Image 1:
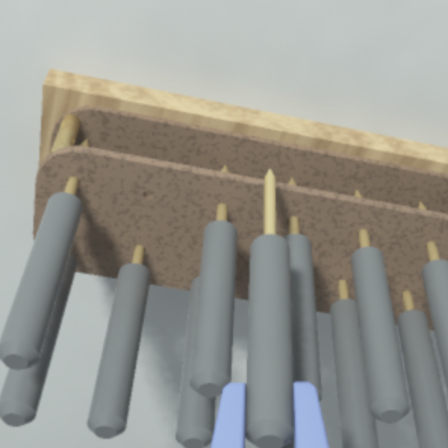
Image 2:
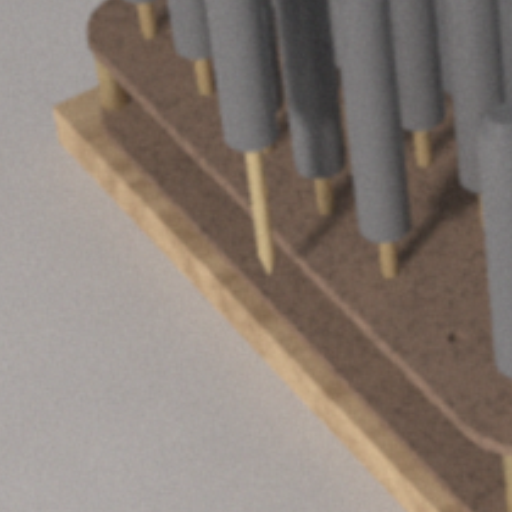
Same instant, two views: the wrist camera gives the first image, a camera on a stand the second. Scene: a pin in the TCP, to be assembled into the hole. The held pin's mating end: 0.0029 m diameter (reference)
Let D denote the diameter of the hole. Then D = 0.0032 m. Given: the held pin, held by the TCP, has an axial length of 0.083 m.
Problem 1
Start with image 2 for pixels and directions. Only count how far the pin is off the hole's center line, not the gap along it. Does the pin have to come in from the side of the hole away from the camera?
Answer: Yes
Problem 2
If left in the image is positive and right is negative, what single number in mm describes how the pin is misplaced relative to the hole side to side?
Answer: +30.1 mm
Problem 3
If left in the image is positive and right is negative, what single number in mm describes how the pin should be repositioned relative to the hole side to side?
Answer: -30.1 mm
